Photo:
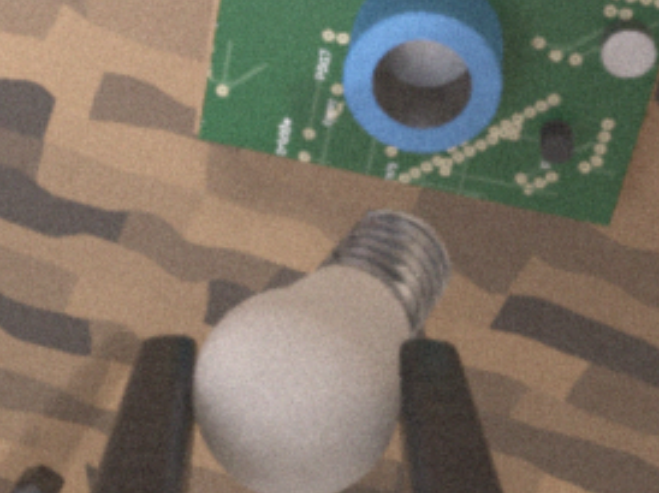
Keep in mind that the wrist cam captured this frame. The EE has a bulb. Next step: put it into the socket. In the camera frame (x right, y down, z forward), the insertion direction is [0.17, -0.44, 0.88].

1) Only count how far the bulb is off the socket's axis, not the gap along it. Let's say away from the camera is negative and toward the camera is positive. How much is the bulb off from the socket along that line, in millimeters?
-0.8 mm

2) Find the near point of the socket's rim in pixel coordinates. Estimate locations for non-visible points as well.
(426, 40)

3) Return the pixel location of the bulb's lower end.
(402, 254)

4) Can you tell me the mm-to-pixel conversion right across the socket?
6.8

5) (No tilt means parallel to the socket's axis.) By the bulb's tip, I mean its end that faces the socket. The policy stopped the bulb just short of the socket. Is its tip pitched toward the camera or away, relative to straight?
Its tip is pitched toward the camera.

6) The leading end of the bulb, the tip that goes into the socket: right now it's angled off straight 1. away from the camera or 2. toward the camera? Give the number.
2

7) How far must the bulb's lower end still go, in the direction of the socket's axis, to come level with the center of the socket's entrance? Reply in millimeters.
43.9 mm

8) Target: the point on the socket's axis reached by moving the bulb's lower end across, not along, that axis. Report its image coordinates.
(402, 248)

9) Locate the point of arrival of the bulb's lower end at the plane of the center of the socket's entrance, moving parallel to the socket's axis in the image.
(421, 90)

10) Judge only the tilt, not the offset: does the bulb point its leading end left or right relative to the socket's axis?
right
